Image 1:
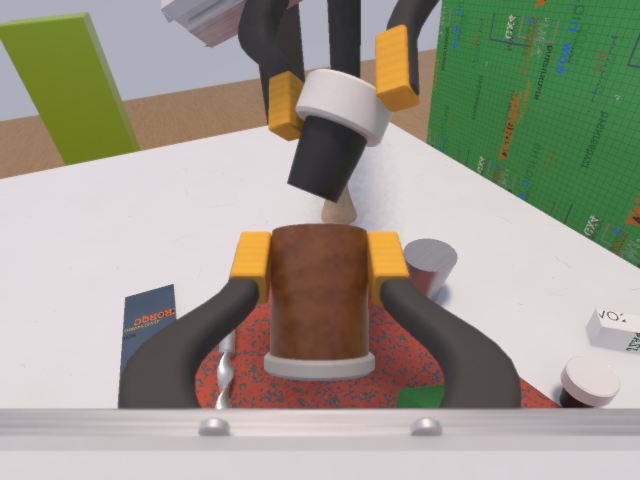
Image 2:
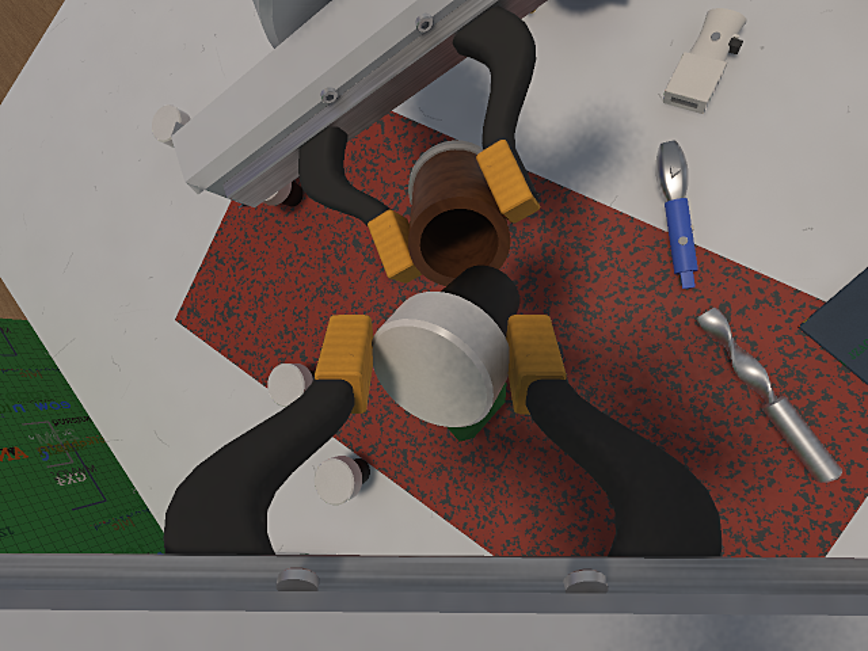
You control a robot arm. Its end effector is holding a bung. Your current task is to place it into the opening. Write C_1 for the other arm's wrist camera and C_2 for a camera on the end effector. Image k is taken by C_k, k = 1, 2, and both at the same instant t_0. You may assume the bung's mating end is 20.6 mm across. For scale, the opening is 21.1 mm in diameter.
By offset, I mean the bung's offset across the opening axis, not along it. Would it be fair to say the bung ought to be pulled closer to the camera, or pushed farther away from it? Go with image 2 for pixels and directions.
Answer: pulled
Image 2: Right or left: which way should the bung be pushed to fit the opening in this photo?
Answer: It should be pushed to the left.
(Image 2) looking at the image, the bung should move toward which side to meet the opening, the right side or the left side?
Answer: the left side
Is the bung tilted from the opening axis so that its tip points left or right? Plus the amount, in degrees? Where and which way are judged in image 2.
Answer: Right, 26°
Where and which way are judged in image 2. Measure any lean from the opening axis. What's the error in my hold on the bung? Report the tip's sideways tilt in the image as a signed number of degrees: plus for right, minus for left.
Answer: 26°
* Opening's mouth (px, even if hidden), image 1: (319, 232)
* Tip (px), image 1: (311, 193)
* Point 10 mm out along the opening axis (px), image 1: (319, 199)
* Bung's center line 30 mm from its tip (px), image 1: (347, 103)
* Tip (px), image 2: (487, 295)
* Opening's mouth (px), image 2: (459, 245)
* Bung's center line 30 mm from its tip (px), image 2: (435, 367)
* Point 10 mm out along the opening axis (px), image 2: (460, 264)
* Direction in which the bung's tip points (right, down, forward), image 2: [0.45, -0.57, 0.69]
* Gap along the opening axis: 14.4 mm
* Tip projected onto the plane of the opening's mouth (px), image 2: (483, 265)
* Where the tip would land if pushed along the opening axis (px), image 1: (311, 237)
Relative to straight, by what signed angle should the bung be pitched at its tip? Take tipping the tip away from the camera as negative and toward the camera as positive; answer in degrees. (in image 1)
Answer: +15°
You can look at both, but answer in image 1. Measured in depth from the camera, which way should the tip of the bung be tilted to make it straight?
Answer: Toward the camera
